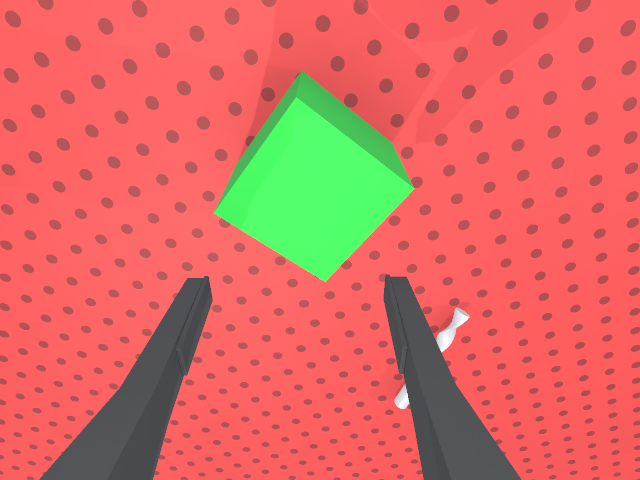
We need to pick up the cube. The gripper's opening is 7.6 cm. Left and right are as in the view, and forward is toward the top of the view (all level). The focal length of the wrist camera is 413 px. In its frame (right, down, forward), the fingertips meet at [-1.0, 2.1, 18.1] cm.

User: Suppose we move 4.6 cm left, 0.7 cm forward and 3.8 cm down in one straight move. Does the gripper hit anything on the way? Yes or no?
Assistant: Yes
